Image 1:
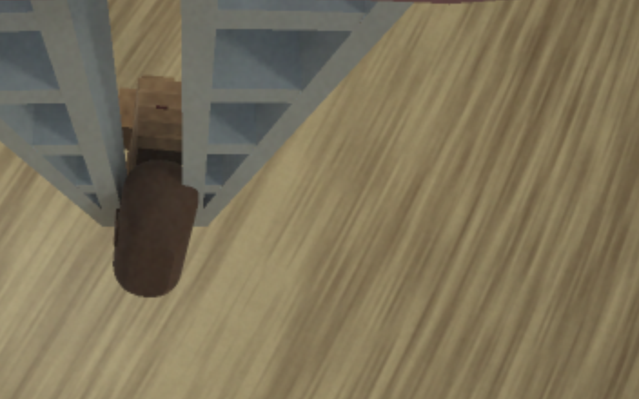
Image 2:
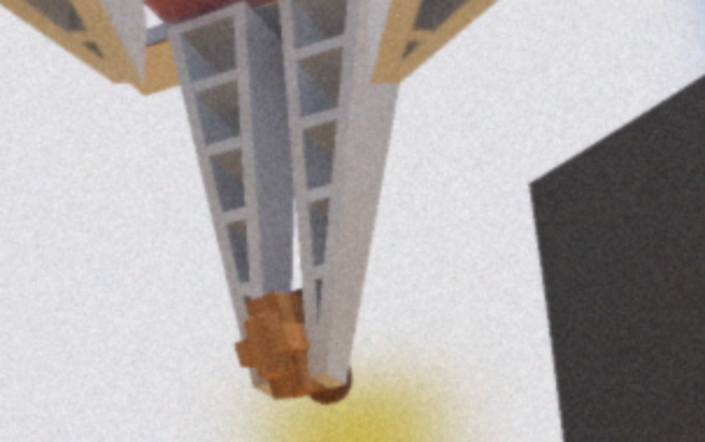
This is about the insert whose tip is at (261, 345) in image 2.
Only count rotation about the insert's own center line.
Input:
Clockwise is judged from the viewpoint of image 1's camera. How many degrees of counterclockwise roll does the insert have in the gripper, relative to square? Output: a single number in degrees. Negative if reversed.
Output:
-8
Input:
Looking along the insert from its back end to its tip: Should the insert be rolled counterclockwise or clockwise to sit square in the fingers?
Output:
counterclockwise
